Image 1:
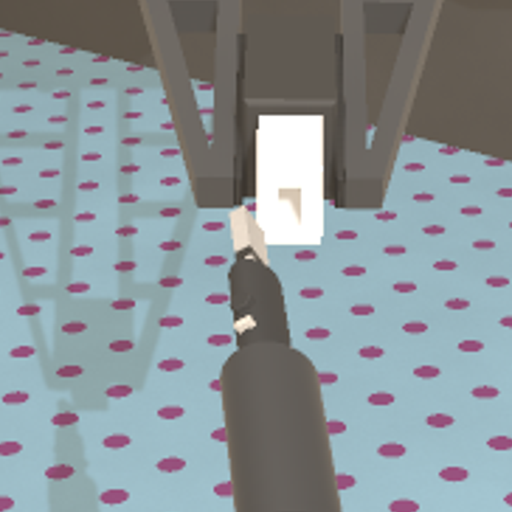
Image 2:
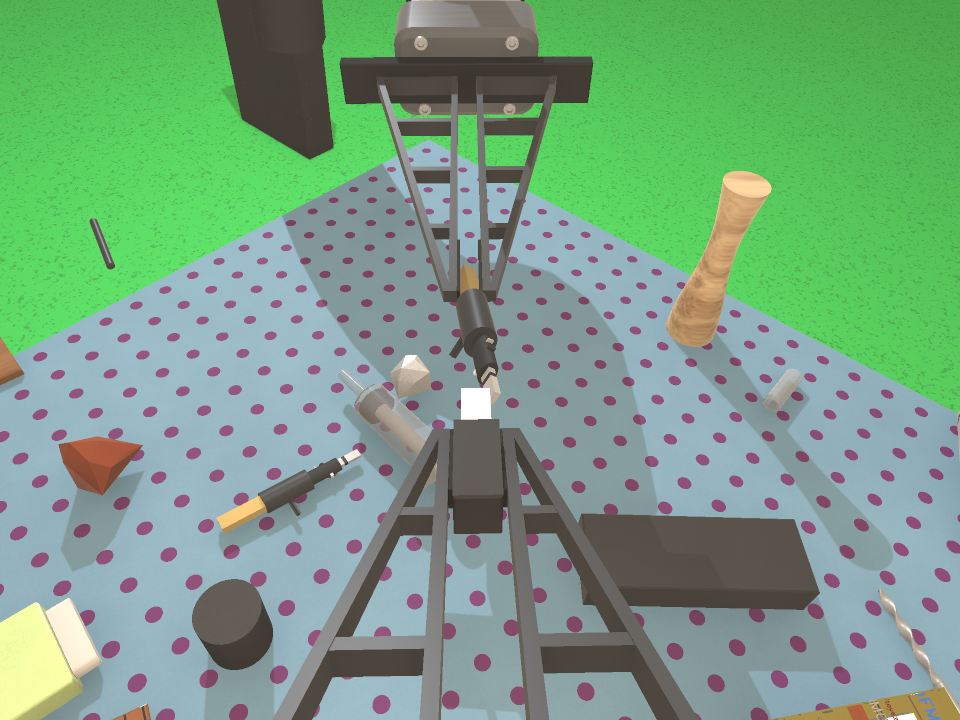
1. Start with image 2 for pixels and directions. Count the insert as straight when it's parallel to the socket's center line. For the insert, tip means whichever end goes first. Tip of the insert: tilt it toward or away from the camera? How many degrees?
Away, 5°
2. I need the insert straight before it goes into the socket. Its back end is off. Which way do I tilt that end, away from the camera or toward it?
Toward the camera.
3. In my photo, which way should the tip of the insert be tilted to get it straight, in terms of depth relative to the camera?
Away from the camera
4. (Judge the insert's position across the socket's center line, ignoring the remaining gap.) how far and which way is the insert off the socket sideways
4 mm right
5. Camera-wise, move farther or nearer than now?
Nearer
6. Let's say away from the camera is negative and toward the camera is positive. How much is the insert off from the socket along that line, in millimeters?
-1 mm
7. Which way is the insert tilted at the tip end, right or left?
Right
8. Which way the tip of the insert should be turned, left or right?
It should be turned to the left.
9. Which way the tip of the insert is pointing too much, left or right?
It points too much to the right.
